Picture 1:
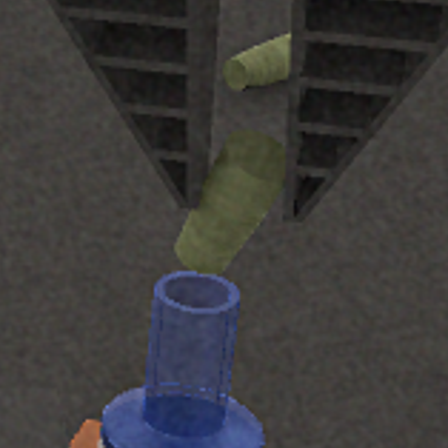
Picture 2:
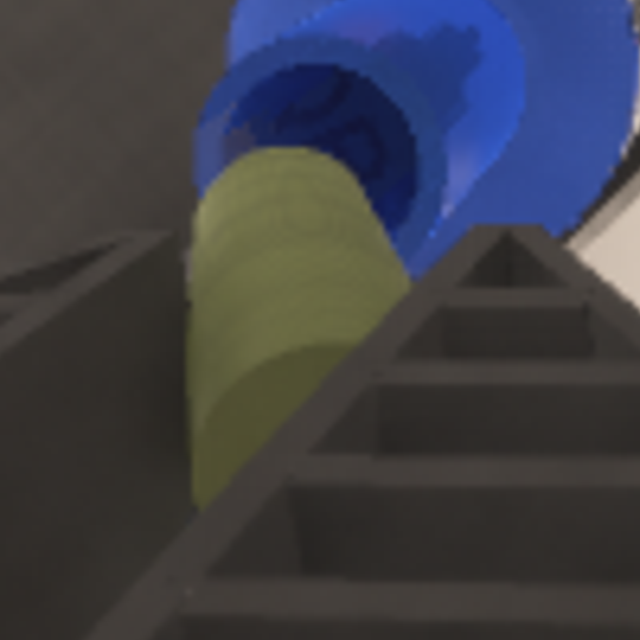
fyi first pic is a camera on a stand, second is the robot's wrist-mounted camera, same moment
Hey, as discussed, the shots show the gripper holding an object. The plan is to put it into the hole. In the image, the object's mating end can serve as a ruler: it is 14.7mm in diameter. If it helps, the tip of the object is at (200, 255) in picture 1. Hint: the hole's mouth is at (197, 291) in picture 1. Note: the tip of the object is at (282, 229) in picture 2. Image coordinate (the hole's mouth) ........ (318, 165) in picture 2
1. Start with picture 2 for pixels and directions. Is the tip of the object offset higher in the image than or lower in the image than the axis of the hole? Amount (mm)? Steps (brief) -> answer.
Tip at (282, 229), hole at (318, 165)
Gap along the axis ≈ 10.3 mm
Pushed straight in, it lands at (322, 193)
Its miss has a component of 27.3 px down in the image
Scale that way ≈ 13.73 px/mm
Offset = 27.3 / 13.73 = 2.0 mm
Final answer: Lower, 2.0 mm
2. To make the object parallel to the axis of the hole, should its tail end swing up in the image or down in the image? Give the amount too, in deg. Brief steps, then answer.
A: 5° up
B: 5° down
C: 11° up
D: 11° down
Tip at (282, 229)
20 mm back along its center line: (311, 369)
If it were straight, that would be at (189, 316)
The difference has a component of 62.6 px down in the image
At about 16.52 px/mm, that's 62.6 / 16.52 = 3.8 mm
Its tail end leans asin(3.8 / 20) = 11° that way, so its tip points up in the image
Final answer: C
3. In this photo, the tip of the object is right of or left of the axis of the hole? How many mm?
Right, 0.1 mm
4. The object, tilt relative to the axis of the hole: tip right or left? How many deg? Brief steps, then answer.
Tip at (282, 229)
20 mm back along its center line: (311, 369)
If it were straight, that would be at (189, 316)
The difference has a component of 107.9 px right
At about 16.07 px/mm, that's 107.9 / 16.07 = 6.7 mm
Its tail end leans asin(6.7 / 20) = 20° that way, so its tip points left
Final answer: Left, 20°
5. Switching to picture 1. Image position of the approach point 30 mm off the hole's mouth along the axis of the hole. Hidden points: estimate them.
(210, 171)
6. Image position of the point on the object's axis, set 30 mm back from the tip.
(256, 160)
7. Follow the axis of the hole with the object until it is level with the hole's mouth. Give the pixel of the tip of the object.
(196, 295)
